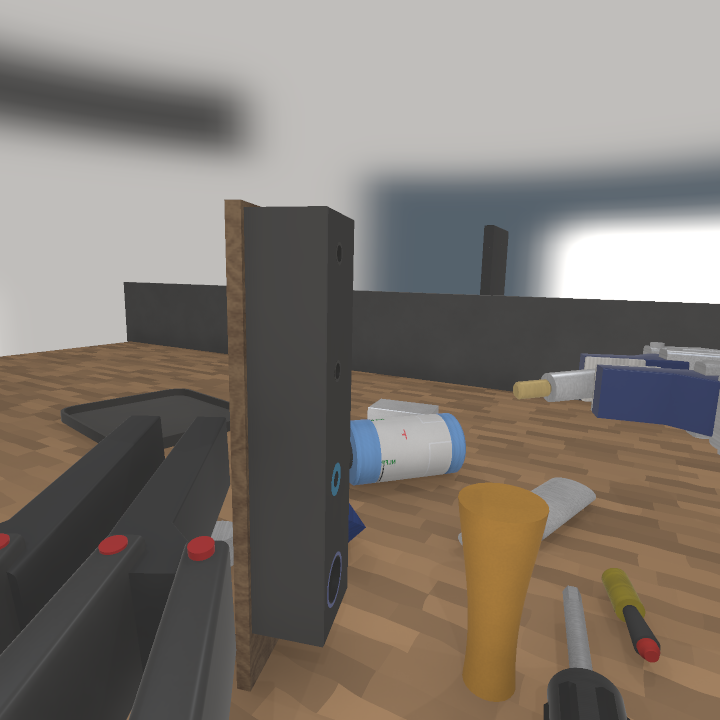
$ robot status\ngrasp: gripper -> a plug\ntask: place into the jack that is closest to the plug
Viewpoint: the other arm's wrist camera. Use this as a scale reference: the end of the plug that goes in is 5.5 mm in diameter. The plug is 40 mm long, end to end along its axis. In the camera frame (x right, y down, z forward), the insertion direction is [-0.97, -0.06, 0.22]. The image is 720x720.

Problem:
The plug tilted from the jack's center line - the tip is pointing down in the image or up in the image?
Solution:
Down
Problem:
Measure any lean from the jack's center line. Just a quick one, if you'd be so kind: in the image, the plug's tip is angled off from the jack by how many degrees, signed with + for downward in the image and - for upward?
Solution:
+9°
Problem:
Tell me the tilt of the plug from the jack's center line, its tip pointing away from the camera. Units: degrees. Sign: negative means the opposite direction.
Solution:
-22
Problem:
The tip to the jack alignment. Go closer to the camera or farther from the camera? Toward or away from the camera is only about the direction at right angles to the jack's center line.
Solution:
Farther
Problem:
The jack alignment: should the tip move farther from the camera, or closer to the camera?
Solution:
Farther
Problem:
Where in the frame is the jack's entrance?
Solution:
x=337, y=371
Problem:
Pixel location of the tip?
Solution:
x=515, y=390
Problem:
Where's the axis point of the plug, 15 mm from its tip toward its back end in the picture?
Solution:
x=559, y=386
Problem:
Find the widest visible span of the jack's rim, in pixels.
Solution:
17
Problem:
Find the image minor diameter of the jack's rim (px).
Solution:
4
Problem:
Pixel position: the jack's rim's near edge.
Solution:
x=335, y=370
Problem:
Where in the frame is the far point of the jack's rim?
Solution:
x=339, y=371
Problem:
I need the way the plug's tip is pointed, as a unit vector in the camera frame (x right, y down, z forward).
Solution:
[-0.98, 0.08, -0.16]
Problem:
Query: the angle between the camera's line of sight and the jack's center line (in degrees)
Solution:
75
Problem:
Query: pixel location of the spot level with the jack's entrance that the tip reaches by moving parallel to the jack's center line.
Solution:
x=334, y=378
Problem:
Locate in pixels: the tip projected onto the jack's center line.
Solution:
x=515, y=383
